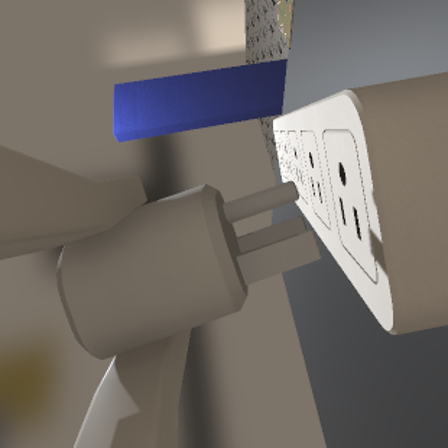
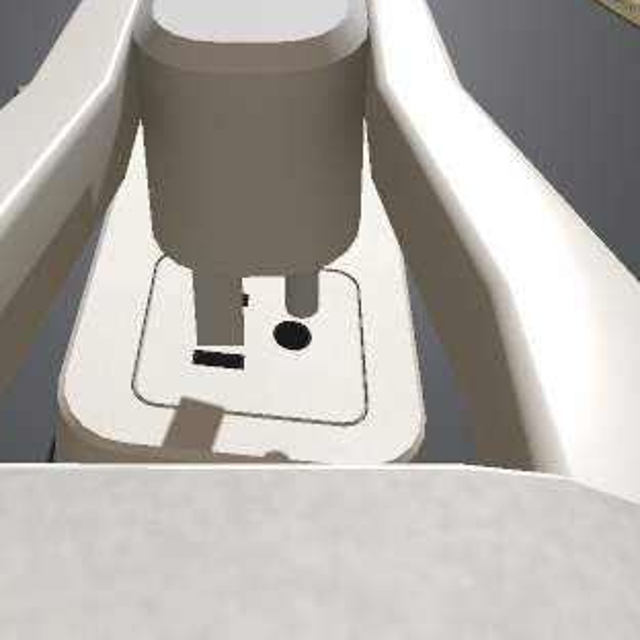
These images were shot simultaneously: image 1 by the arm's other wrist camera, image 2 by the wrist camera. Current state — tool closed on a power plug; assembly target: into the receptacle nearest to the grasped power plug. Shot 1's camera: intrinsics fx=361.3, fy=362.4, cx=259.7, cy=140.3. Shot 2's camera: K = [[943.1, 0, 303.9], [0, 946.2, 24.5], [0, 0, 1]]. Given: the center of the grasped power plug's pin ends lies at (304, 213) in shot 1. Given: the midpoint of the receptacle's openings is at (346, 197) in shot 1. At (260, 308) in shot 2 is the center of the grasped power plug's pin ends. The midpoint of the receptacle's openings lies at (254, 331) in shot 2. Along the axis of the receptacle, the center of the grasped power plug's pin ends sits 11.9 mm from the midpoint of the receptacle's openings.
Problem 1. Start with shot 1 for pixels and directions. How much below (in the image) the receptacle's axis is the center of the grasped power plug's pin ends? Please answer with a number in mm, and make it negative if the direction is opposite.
2
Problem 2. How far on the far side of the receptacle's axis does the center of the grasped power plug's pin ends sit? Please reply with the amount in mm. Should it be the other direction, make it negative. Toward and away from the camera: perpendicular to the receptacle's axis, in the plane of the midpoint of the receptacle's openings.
-7
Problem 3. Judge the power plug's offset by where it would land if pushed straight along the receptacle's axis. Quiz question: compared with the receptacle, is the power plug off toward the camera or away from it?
Toward it
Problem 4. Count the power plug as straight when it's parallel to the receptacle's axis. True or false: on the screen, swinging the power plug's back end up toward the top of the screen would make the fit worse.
False
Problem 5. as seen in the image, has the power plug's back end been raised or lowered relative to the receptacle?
it's been lowered.
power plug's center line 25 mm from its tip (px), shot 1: (200, 249)
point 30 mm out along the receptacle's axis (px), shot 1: (228, 218)
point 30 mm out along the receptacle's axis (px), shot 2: (281, 174)
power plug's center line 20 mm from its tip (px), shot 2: (257, 197)
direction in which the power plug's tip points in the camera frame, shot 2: [0.00, 0.88, 0.48]
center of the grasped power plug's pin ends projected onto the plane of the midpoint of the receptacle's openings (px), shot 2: (250, 368)
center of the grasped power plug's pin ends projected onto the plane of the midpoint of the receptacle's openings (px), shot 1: (355, 204)
